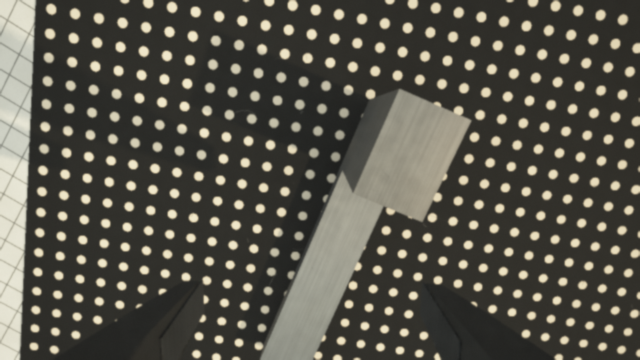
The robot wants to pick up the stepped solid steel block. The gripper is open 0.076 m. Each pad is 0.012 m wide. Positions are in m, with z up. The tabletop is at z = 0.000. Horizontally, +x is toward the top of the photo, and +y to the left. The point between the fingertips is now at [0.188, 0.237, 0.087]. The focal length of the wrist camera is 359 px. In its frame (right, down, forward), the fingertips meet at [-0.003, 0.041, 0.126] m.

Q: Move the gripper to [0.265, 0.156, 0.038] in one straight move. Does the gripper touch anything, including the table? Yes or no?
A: Yes
